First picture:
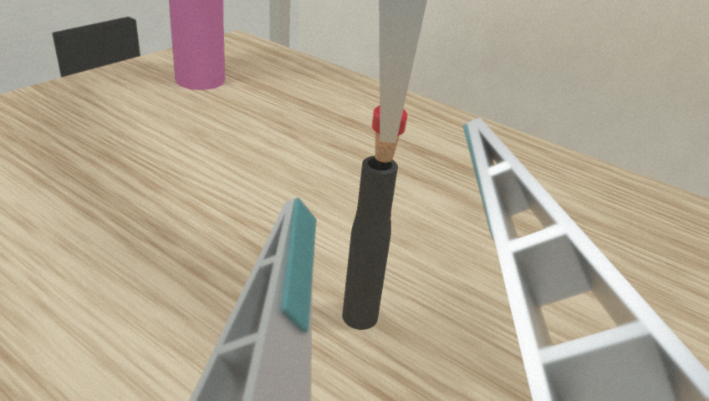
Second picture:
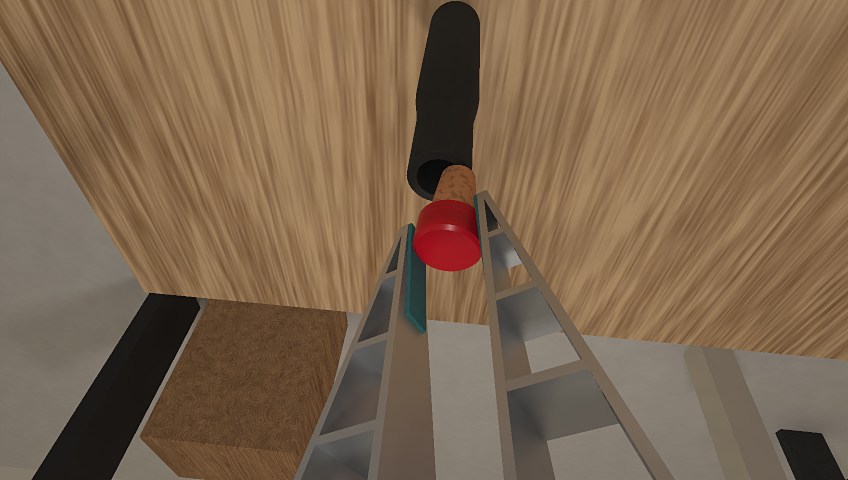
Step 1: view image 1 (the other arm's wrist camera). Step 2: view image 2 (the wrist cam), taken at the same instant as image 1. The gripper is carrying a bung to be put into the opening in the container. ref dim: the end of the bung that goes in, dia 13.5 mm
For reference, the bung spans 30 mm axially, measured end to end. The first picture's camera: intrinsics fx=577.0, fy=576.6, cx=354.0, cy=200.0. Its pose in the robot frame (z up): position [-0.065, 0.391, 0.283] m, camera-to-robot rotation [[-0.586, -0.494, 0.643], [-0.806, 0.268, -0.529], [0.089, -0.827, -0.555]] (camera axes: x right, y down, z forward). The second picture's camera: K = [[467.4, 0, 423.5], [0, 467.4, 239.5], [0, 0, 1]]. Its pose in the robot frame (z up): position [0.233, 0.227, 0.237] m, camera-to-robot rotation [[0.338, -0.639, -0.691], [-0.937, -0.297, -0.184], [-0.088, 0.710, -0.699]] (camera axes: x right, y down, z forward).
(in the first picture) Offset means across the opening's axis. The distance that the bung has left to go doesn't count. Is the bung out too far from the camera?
Yes
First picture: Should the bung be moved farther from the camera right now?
No
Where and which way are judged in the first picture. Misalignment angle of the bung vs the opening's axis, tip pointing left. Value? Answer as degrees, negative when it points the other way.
+1
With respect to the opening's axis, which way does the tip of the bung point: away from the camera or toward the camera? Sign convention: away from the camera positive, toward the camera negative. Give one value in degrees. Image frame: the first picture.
+5
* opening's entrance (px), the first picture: (380, 164)
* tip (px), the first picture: (384, 157)
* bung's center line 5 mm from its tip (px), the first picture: (385, 149)
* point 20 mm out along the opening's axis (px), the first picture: (384, 132)
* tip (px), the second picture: (458, 178)
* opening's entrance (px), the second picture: (439, 178)
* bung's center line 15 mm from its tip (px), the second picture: (452, 212)
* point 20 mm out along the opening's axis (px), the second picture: (434, 221)
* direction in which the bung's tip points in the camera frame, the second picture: [0.15, -0.74, 0.66]
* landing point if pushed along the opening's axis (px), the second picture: (458, 175)
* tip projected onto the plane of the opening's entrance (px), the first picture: (383, 159)
